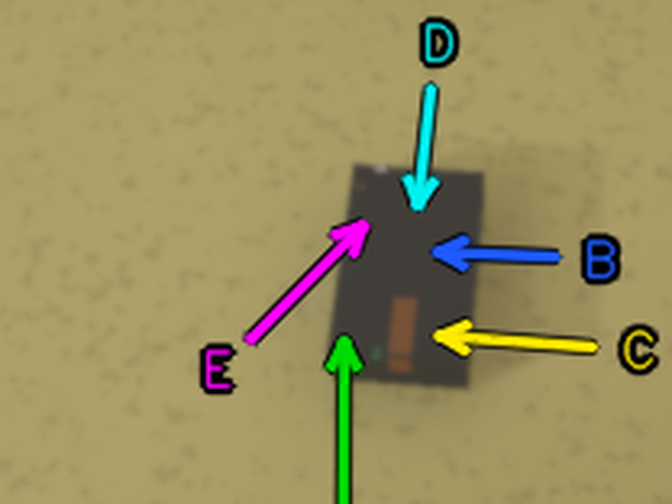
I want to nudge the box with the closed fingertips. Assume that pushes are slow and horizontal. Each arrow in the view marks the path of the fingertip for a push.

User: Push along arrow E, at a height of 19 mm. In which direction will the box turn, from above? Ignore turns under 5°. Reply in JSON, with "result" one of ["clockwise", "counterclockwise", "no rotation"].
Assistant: {"result": "clockwise"}
